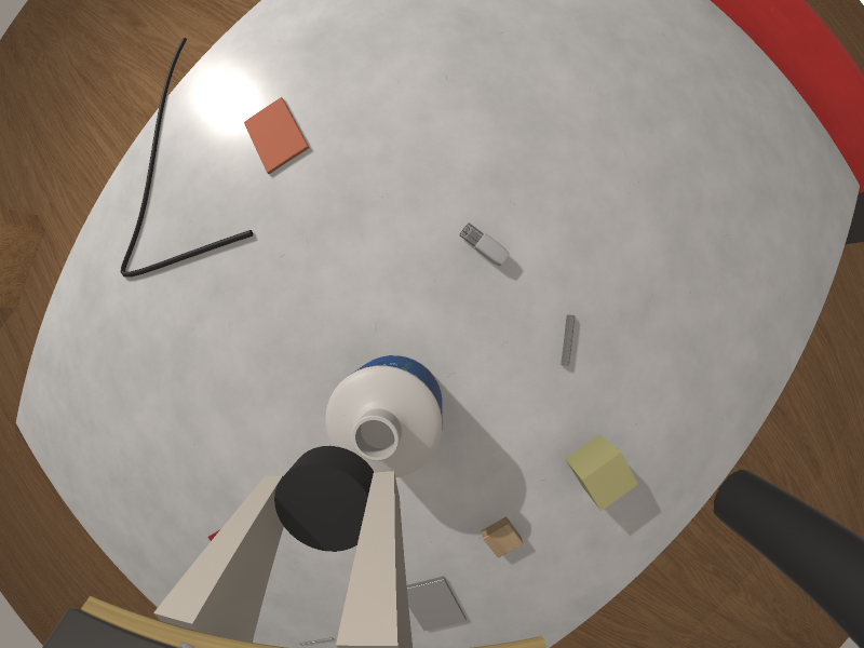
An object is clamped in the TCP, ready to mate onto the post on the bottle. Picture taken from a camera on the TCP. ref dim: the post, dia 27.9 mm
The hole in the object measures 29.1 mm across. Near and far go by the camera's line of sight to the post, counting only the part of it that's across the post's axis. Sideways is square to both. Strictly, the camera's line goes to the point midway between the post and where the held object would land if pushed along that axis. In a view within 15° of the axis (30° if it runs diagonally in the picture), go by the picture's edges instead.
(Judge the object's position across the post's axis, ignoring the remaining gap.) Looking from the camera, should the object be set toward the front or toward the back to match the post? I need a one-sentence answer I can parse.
It should be set toward the back.
